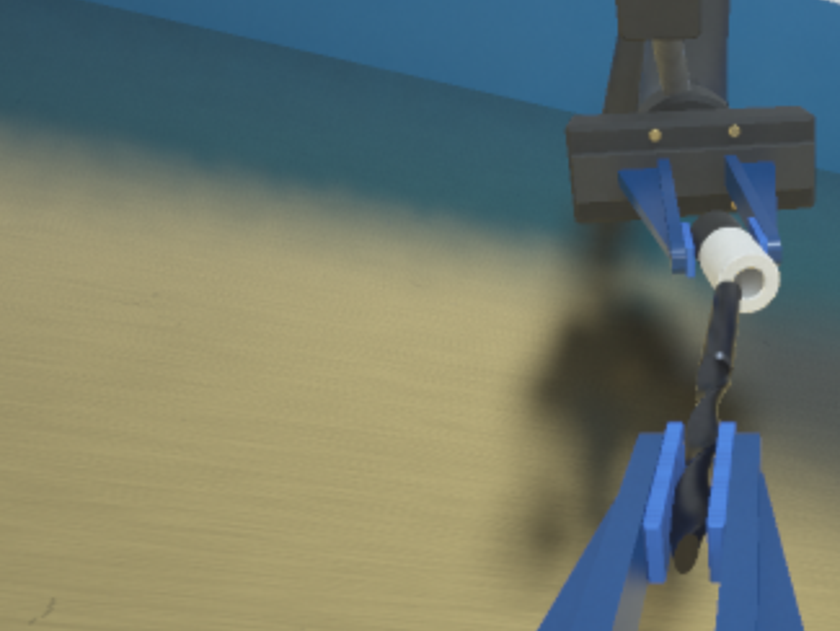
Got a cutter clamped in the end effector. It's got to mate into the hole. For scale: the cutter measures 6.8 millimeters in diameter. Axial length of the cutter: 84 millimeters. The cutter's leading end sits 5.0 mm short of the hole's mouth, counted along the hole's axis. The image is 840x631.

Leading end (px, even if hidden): (728, 291)
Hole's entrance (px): (749, 283)
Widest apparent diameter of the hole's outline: 33 px
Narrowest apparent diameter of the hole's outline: 29 px
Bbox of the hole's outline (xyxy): [733, 268, 764, 299]
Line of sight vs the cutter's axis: 24°
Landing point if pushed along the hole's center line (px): (723, 284)
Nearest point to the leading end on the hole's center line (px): (754, 291)
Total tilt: 18°
